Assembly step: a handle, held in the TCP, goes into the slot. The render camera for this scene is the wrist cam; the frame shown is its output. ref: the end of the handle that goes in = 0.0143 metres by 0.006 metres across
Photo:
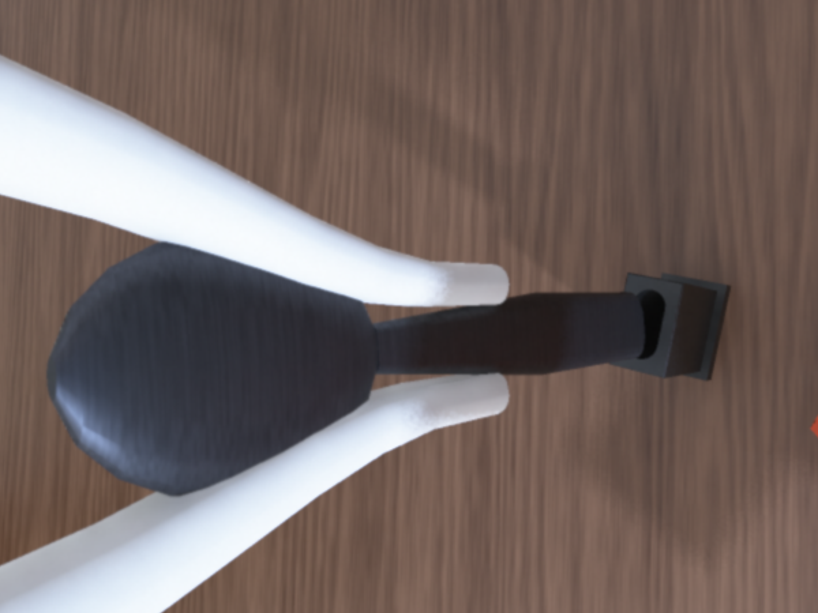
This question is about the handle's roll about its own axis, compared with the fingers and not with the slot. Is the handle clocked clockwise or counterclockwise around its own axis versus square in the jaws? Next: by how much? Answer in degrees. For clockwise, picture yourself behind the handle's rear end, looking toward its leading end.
5 degrees counterclockwise
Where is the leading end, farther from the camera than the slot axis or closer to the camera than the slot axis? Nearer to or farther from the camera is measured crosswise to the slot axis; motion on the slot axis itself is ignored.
Farther
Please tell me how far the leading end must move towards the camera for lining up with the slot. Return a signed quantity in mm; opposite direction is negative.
0.8
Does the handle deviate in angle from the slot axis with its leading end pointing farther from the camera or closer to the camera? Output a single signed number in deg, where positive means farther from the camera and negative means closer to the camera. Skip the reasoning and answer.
-6
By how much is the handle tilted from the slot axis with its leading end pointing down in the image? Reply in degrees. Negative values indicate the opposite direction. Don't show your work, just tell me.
-3
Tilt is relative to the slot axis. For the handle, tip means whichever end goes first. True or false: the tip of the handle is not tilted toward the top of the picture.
False
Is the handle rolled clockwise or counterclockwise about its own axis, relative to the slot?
Counterclockwise
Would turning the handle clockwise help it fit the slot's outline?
Yes.
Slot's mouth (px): [645, 324]
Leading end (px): [635, 324]
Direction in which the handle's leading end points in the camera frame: [0.58, 0.00, 0.82]
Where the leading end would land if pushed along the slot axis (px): [641, 324]
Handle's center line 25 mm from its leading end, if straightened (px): [597, 323]
